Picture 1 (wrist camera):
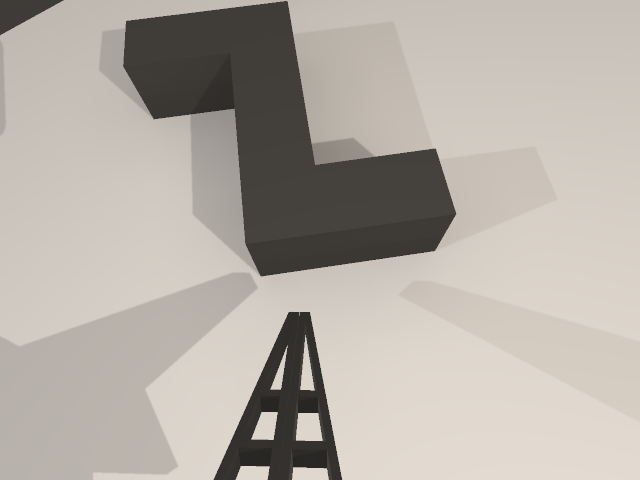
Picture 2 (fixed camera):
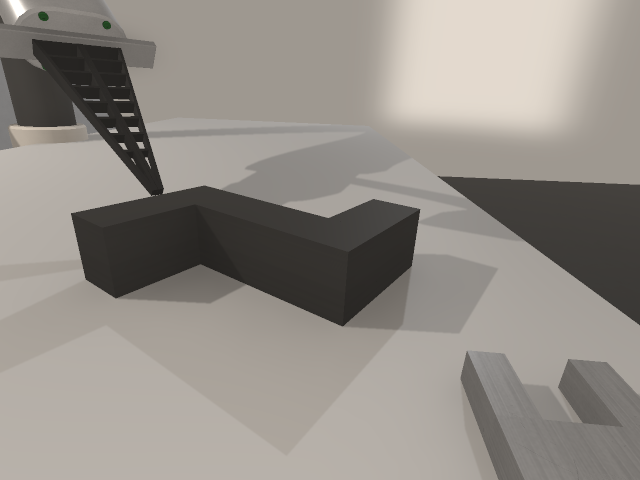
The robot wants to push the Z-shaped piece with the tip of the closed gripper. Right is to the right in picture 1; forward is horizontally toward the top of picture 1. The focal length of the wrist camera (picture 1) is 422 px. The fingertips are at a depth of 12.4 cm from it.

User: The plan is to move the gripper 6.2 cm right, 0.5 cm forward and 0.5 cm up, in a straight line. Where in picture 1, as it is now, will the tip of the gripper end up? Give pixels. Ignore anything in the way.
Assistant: (518, 296)

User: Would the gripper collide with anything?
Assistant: No.

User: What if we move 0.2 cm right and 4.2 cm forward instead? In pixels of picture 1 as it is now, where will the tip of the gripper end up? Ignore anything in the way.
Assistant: (306, 194)

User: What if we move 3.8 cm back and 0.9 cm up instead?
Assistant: (293, 468)

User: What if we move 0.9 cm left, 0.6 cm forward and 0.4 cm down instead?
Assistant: (269, 302)
